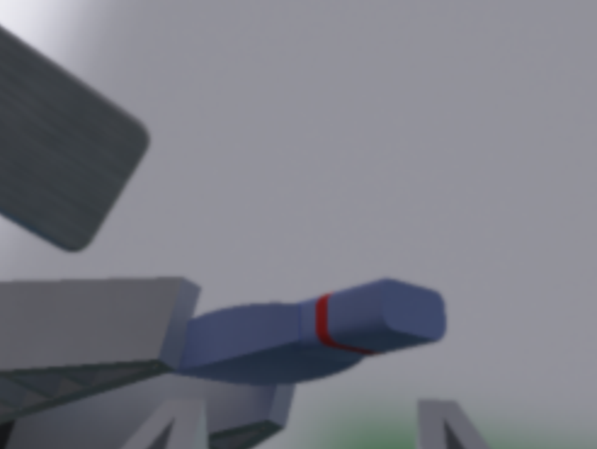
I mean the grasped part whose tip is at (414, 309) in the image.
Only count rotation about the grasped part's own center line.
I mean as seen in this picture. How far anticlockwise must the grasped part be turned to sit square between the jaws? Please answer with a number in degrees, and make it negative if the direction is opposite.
-17
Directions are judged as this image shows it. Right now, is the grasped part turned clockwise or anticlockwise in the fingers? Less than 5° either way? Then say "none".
anticlockwise
